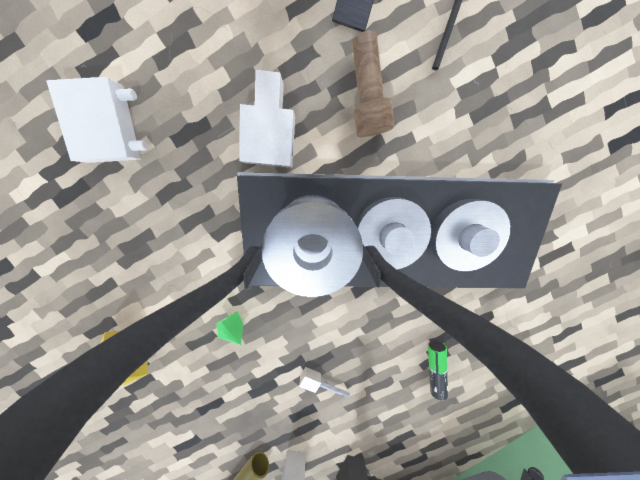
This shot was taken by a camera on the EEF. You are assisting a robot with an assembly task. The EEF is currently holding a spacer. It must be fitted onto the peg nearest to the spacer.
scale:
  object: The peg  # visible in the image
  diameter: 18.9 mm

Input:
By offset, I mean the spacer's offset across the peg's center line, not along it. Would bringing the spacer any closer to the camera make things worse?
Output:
Yes

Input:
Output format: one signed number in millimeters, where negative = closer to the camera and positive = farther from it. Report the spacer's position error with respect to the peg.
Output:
-3.2
